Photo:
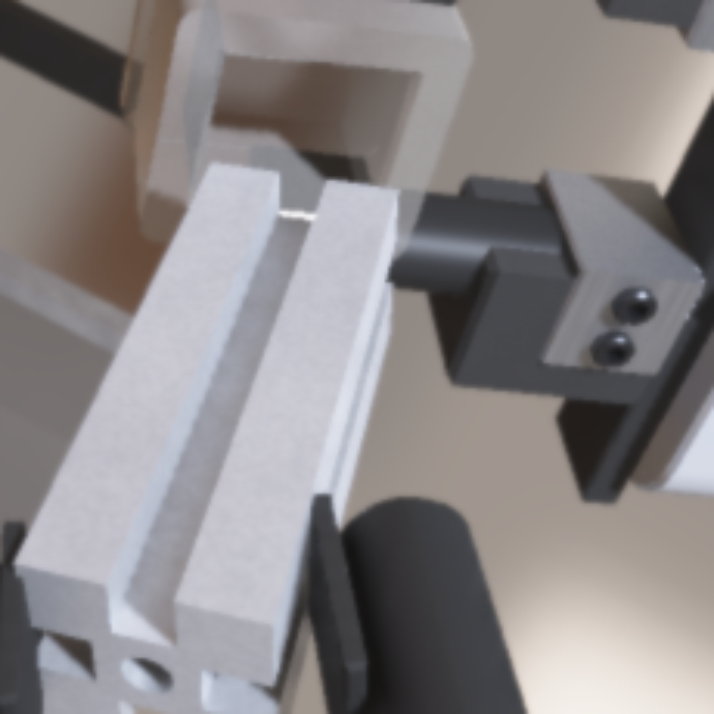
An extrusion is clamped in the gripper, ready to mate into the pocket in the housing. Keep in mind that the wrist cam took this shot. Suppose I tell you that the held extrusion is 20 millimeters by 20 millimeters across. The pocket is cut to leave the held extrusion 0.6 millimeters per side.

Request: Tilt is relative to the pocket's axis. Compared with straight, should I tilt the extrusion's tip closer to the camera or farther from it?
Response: Closer to the camera.
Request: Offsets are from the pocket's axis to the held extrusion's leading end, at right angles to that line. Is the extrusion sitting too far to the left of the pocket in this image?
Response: Yes
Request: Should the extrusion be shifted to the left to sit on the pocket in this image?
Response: No
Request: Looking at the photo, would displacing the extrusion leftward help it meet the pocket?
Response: No
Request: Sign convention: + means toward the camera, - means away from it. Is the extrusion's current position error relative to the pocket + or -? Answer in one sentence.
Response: The error is -.
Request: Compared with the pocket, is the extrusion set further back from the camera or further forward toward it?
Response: Further back
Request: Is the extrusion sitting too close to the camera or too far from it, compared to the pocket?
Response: Too far
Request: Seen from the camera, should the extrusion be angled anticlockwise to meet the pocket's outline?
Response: No
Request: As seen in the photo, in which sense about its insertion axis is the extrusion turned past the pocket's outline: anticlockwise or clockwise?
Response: anticlockwise
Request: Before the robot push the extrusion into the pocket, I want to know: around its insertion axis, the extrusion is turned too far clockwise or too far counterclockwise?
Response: Too far counterclockwise
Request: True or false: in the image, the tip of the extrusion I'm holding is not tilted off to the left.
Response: True
